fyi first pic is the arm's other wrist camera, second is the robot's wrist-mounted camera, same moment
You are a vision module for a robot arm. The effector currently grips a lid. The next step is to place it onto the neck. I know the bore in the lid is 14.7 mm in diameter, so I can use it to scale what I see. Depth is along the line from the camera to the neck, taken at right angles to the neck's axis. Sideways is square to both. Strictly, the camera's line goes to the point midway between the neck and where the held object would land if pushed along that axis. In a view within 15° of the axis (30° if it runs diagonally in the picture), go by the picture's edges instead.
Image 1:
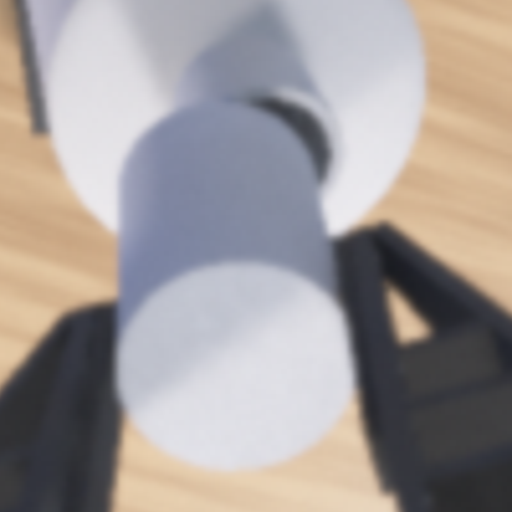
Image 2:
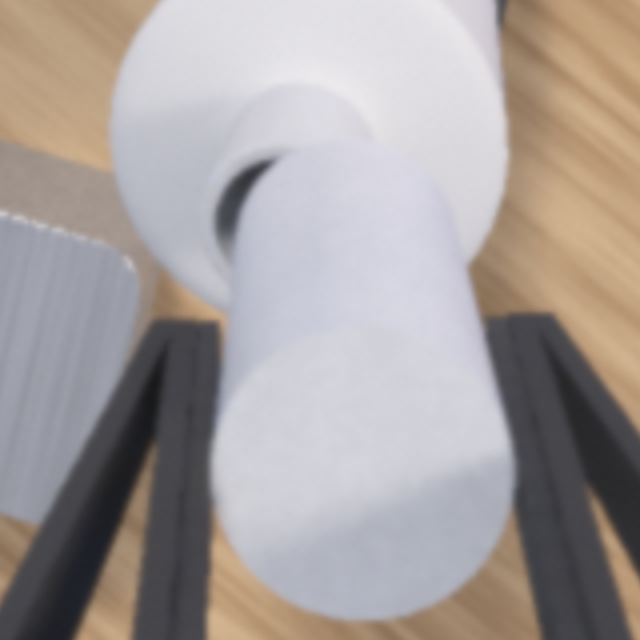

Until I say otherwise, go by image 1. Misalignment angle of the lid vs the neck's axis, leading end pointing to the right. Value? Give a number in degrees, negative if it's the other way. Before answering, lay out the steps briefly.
Leading end at [216, 192]
30 mm back along its center line: [237, 369]
If it were straight, that would be at [276, 347]
The difference has a component of 44.3 px to the left
At about 13.7 px/mm, that's 44.3 / 13.7 = 3.2 mm
Its back end leans asin(3.2 / 30) = 6° that way, so its leading end points to the right
Final answer: 6
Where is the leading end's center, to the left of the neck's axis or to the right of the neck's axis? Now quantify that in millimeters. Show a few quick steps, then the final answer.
Leading end at [216, 192], neck at [269, 158]
Gap along the axis ≈ 3.2 mm
Pushed straight on, it lands at [211, 178]
Its miss has a component of 61.1 px to the left
Scale that way ≈ 11.19 px/mm
Offset = 61.1 / 11.19 = 5.5 mm
Final answer: Left, 5.5 mm
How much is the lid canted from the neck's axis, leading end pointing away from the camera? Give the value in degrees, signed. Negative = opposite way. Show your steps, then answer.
If it were straight, the lid would be seen about 24° from end-on
It's seen about 26° from end-on
Its back end leans 26 - 24 = 2° further from the camera, so its leading end points nearer to the camera
Final answer: -2
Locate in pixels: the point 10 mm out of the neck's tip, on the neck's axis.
[289, 200]
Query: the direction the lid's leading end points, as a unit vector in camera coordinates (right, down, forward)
[-0.04, -0.44, 0.90]
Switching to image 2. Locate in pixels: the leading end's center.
[346, 246]
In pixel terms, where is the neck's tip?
[283, 226]
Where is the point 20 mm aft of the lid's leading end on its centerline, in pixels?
[356, 381]
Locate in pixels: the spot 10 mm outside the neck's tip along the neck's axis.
[267, 286]
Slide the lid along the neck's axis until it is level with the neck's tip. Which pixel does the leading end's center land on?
[349, 228]
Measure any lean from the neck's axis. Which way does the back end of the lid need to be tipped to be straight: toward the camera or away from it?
The back end needs to be tipped away from the camera.
